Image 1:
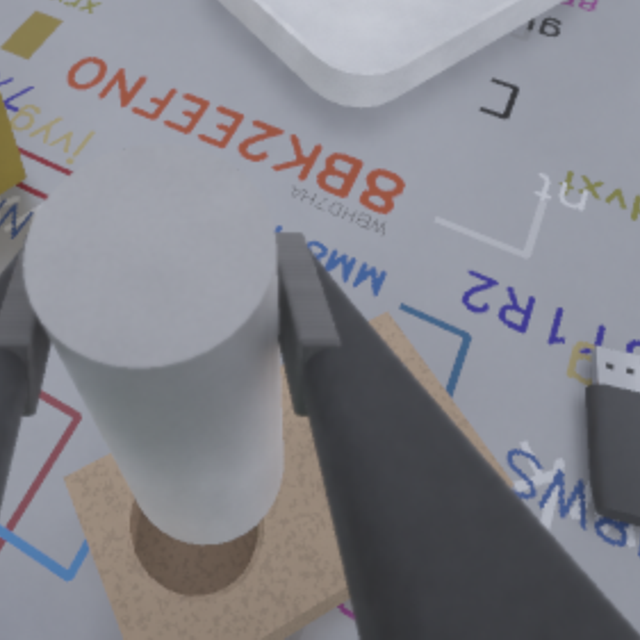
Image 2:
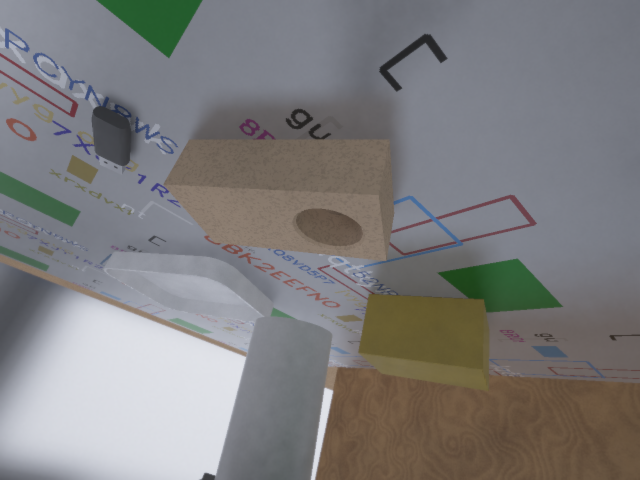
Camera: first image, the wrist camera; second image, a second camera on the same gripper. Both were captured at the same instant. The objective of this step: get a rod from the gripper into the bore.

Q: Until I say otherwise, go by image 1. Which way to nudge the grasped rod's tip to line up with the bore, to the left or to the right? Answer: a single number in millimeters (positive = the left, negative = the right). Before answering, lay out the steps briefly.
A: Leading end at [204, 457], bore at [193, 519]
Gap along the axis ≈ 45.6 mm
Pushed straight in, it lands at [207, 520]
Its miss has a component of 13.1 px to the right
Scale that way ≈ 4.32 px/mm
Offset = 13.1 / 4.32 = 3.0 mm
=> 3.0
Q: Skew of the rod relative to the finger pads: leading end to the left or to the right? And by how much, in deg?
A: Right, 7°
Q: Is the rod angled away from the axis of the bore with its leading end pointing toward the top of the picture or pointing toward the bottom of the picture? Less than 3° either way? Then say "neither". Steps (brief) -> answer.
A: Leading end at [204, 457]
50 mm back along its center line: [174, 344]
If it were straight, that would be at [200, 344]
The difference has a component of 0.3 px toward the top of the picture
At about 6.77 px/mm, that's 0.3 / 6.77 = 0.0 mm
Its tail end leans asin(0.0 / 50) = 0° that way
=> neither
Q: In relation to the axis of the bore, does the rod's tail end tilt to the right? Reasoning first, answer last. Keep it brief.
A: Leading end at [204, 457]
50 mm back along its center line: [174, 344]
If it were straight, that would be at [200, 344]
The difference has a component of 25.7 px to the left
At about 7.07 px/mm, that's 25.7 / 7.07 = 3.6 mm
Its tail end leans asin(3.6 / 50) = 4° that way, so its leading end points to the right
=> No
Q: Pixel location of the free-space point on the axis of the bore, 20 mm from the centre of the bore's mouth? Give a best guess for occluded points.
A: [191, 495]
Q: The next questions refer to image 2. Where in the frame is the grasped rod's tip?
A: [293, 329]
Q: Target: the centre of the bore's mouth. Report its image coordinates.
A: [328, 230]
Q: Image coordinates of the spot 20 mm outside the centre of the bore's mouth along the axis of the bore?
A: [317, 271]
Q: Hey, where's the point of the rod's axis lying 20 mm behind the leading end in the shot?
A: [282, 385]
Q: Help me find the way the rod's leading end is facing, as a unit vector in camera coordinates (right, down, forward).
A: [0.17, -0.87, 0.47]
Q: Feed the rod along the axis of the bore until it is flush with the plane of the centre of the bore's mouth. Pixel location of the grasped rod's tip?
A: [321, 228]
